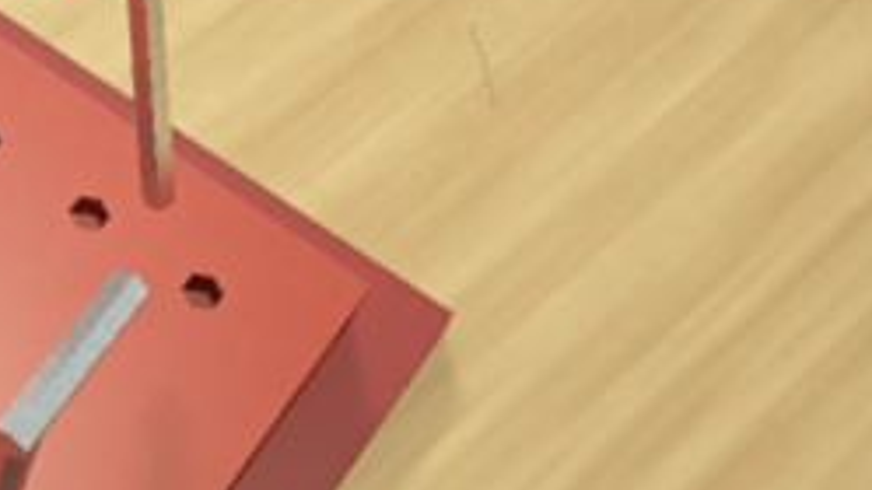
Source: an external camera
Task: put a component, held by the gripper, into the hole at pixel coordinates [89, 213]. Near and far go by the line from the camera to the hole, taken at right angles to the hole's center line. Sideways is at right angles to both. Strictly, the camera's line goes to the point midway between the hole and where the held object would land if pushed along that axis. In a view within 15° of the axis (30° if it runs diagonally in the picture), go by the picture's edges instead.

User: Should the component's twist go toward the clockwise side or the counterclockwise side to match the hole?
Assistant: counterclockwise

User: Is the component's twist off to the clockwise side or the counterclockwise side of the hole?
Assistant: clockwise
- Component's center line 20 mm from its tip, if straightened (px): (190, 108)
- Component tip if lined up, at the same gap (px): (104, 167)

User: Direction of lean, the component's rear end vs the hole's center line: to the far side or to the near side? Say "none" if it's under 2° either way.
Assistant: Far side

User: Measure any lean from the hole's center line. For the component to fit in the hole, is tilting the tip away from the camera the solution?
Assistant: Yes
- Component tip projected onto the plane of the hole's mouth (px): (141, 242)

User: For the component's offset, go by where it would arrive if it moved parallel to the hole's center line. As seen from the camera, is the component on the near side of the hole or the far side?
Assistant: near
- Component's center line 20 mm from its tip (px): (150, 86)

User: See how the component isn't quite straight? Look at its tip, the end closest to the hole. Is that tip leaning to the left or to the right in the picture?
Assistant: Right

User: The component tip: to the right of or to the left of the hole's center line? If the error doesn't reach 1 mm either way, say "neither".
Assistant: Right

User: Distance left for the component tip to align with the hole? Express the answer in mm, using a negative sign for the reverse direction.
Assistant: +6.7
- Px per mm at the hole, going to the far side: 7.5
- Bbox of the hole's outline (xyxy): [69, 195, 109, 231]
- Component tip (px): (158, 197)
